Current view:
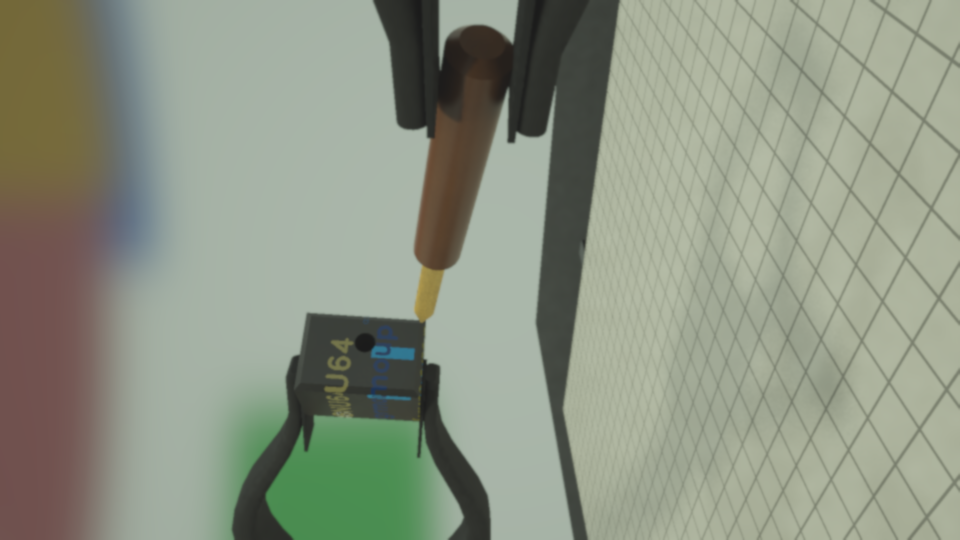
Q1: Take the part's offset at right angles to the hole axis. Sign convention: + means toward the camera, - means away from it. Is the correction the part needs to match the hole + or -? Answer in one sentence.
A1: The correction is -.
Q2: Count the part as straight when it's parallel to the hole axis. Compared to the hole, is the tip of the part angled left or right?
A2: Left.
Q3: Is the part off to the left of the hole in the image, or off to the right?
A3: It's off to the right.
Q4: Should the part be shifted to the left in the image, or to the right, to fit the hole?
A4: It should be shifted to the left.
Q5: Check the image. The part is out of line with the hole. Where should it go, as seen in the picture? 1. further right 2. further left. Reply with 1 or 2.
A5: 2
